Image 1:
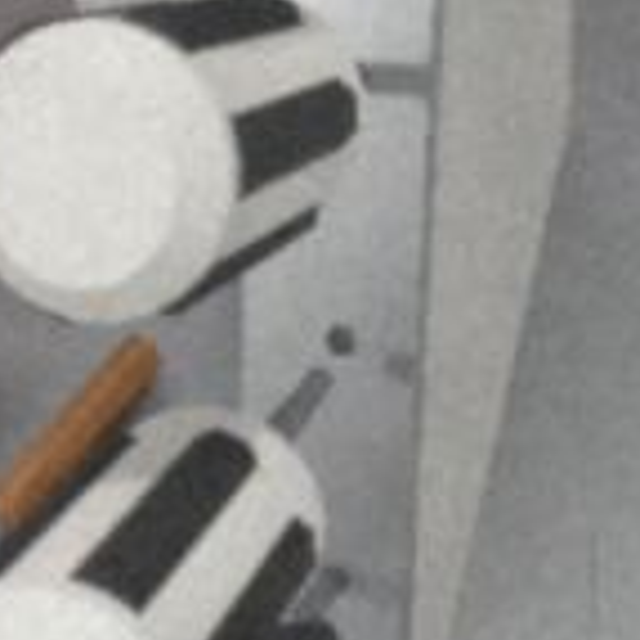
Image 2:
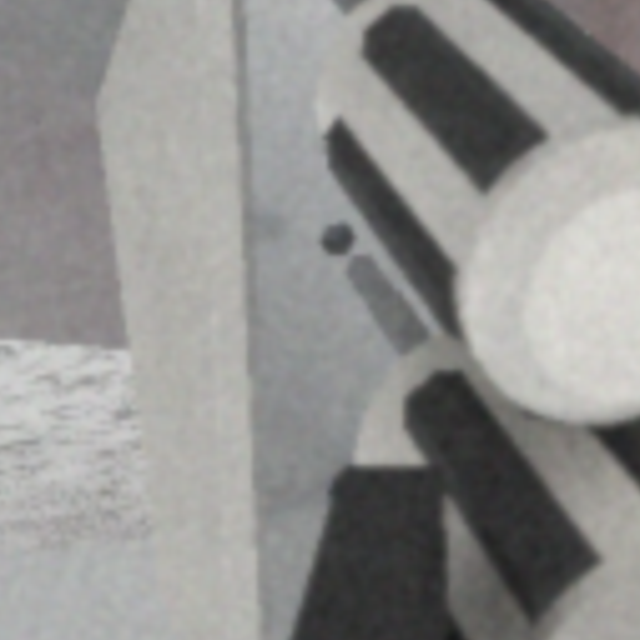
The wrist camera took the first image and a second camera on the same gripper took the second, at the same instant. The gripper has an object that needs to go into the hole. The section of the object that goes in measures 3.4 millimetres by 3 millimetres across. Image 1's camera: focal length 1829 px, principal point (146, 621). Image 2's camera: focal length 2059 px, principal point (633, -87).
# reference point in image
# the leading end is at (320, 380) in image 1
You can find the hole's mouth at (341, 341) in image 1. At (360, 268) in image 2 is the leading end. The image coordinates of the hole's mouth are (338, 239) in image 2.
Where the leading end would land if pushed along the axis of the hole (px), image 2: (331, 224)
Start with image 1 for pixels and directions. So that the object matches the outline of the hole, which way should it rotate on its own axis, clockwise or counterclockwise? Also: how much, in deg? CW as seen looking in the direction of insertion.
Unclear from this view: somewhere between 31 degrees clockwise and 4 degrees counterclockwise. I'd look again from closer, or from another side.
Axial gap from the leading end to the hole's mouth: 11.4 mm
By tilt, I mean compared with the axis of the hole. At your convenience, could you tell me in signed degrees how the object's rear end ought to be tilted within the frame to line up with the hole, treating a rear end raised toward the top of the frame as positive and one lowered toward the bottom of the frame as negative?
+4°
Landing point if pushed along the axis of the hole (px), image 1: (346, 356)
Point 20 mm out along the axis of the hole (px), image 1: (293, 383)
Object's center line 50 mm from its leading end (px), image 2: (522, 493)
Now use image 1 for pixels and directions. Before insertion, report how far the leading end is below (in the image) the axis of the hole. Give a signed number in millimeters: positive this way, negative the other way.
1.7
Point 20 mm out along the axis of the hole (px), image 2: (391, 320)
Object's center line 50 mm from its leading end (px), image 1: (177, 558)
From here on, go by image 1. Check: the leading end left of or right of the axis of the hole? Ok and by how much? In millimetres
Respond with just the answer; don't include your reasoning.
Right, 0.6 mm
